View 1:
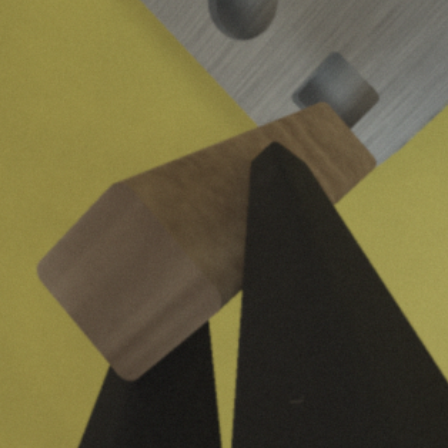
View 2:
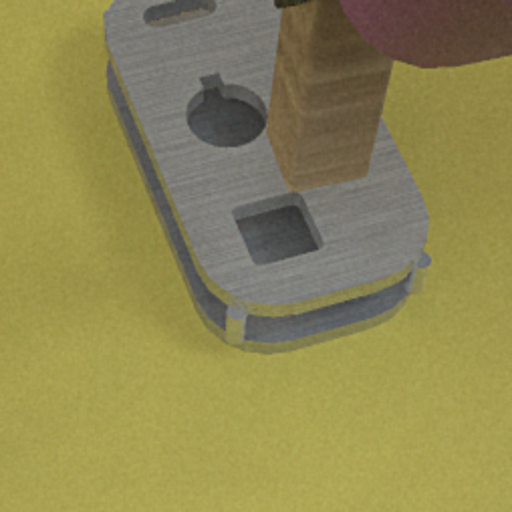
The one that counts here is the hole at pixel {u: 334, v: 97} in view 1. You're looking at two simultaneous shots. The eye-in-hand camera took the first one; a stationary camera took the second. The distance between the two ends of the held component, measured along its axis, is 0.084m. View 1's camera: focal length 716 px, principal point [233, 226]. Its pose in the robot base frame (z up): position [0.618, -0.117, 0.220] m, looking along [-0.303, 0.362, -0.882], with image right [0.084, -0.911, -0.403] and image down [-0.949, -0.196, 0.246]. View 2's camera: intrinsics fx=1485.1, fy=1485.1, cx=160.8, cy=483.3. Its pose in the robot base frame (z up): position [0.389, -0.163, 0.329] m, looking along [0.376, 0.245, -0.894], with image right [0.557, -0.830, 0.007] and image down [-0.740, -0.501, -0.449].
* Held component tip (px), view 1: [320, 158]
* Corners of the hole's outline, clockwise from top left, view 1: [334, 48], [382, 97], [334, 145], [289, 97]
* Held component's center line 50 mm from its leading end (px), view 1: [234, 214]
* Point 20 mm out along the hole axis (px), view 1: [312, 104]
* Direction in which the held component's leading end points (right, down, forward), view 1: [0.38, -0.26, 0.89]
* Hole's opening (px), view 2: [277, 228]
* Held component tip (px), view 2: [316, 151]
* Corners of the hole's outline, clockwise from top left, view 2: [229, 208], [299, 190], [326, 247], [255, 267]
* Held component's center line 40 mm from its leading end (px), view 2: [339, 23]
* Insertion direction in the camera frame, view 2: [-0.01, 0.45, 0.89]
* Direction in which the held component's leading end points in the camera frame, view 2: [-0.02, 0.43, 0.90]
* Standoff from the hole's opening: 45.6 mm
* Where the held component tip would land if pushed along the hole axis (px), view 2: [298, 270]
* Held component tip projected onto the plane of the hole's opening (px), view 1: [369, 132]
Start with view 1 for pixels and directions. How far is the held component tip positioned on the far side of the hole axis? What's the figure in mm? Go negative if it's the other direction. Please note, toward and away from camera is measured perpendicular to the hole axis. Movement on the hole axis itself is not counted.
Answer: -5.4
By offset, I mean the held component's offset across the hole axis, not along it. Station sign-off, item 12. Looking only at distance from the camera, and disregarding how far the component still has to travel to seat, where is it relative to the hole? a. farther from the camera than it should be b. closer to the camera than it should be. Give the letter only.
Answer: b
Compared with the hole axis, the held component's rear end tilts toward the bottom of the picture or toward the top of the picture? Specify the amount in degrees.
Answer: Down, 1 degree
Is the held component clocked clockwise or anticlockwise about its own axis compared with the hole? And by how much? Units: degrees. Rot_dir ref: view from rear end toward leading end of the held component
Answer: Clockwise, 3 degrees
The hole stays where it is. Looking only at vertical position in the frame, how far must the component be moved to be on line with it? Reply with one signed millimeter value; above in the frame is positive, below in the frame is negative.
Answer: +12.5 mm
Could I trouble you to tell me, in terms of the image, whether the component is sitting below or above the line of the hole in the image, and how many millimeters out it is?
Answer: Below, 12.5 mm
